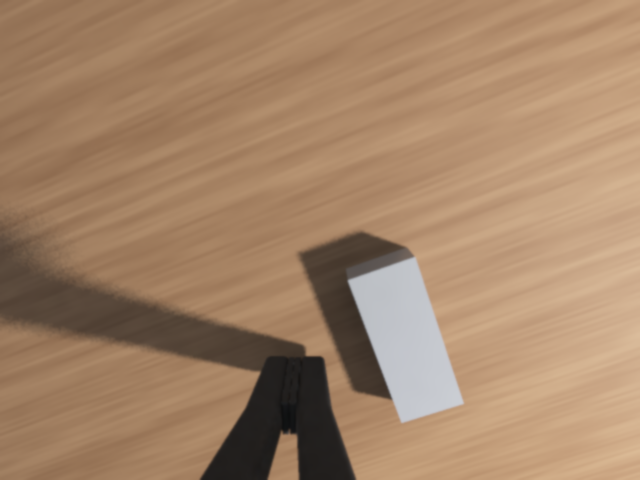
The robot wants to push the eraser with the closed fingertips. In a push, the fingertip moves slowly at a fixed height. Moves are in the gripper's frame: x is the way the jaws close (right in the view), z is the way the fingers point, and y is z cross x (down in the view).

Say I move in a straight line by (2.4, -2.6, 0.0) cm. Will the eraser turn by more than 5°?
Yes

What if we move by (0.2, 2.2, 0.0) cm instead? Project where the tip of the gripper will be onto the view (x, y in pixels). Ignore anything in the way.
(304, 429)
